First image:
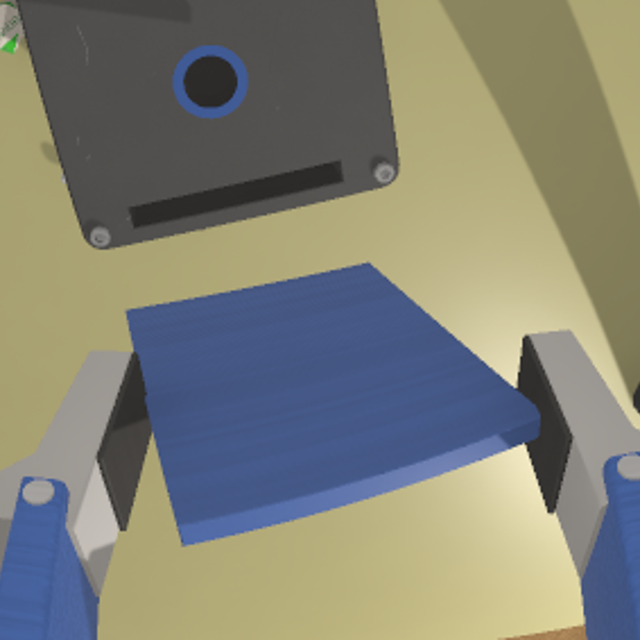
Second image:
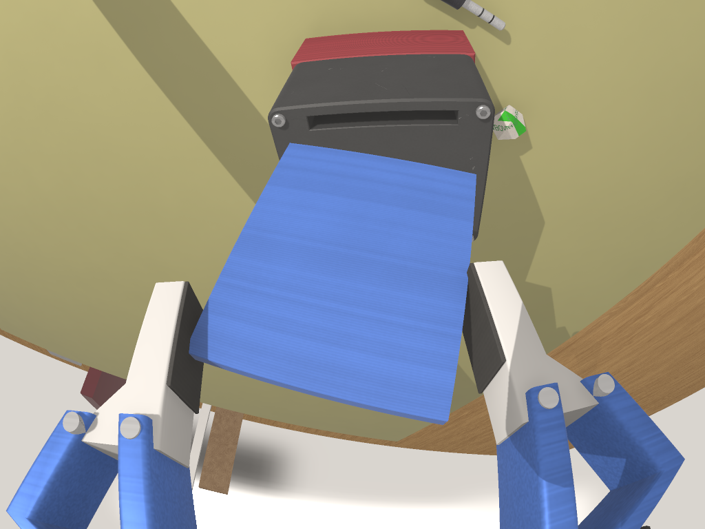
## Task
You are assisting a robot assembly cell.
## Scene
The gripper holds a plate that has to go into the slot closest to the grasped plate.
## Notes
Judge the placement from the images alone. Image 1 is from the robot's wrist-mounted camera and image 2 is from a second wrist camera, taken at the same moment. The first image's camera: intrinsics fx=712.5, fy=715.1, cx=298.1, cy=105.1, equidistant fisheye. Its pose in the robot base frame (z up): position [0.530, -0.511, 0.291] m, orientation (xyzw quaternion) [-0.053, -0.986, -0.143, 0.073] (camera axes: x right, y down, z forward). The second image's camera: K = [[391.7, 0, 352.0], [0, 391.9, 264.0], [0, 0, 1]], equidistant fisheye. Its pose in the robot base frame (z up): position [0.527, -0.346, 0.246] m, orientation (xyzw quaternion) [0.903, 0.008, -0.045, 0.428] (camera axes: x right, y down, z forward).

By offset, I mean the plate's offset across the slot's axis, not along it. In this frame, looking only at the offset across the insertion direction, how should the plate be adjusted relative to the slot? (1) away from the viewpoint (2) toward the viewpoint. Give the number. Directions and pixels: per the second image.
1
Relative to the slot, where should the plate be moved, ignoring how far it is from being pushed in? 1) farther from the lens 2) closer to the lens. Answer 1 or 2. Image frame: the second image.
1
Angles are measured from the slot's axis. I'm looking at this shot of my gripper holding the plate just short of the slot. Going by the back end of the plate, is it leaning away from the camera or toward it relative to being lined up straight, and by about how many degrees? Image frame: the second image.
Away from the camera, 5.9°
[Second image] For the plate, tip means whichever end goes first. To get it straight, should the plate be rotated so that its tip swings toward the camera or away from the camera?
Away from the camera
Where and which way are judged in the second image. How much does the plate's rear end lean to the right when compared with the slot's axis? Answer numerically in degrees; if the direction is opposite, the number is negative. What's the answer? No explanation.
-9.3
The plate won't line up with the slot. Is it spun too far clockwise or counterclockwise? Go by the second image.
It's spun 7.0° too far clockwise.
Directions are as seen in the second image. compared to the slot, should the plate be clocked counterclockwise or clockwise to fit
counterclockwise
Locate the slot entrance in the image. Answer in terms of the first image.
(235, 195)
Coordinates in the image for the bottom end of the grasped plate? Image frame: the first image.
(252, 295)
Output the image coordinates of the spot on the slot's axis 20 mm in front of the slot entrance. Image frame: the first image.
(241, 224)
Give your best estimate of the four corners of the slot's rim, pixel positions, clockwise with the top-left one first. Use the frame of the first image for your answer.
(127, 208), (339, 160), (343, 181), (133, 228)
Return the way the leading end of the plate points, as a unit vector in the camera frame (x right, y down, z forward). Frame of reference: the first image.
[-0.31, -0.16, 0.94]
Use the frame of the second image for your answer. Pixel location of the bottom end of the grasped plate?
(380, 161)
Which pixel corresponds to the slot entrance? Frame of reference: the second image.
(382, 119)
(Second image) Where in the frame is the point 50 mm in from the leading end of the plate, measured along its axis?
(338, 294)
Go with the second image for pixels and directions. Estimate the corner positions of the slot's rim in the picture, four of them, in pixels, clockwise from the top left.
(307, 116), (458, 110), (457, 124), (309, 130)
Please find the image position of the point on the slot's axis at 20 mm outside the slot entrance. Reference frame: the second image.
(380, 144)
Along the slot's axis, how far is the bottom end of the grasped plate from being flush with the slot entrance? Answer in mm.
42.5 mm
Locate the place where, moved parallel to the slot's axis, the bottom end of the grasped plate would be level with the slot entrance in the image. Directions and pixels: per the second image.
(383, 101)
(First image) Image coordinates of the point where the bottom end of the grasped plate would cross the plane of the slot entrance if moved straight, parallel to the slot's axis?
(237, 221)
